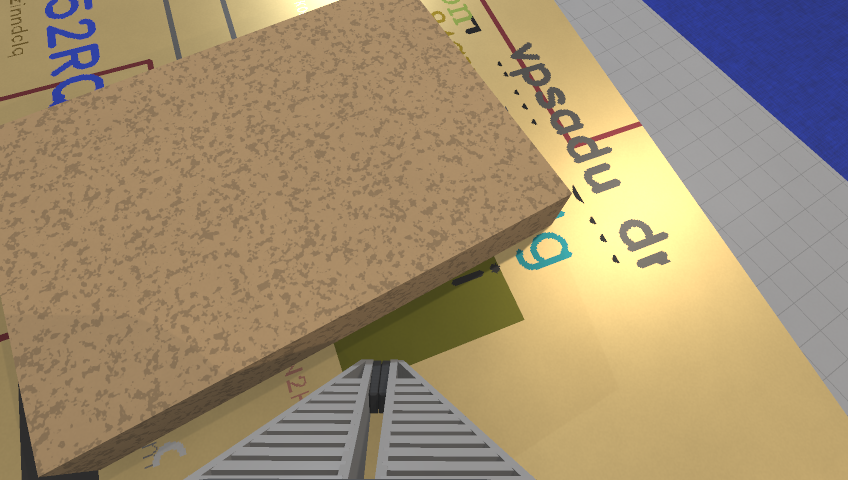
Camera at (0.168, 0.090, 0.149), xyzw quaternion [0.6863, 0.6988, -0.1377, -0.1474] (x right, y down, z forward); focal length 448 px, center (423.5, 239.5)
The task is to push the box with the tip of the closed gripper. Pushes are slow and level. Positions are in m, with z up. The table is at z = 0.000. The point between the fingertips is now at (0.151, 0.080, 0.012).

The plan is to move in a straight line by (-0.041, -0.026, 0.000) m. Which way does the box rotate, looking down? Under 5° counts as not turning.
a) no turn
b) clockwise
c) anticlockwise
a

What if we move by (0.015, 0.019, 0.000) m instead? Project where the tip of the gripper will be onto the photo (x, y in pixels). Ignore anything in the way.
(446, 425)

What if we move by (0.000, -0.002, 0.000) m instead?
(377, 369)

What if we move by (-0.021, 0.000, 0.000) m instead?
(385, 301)

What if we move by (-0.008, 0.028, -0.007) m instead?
(474, 348)

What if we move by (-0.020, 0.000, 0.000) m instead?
(385, 302)

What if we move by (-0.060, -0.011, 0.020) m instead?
(352, 157)
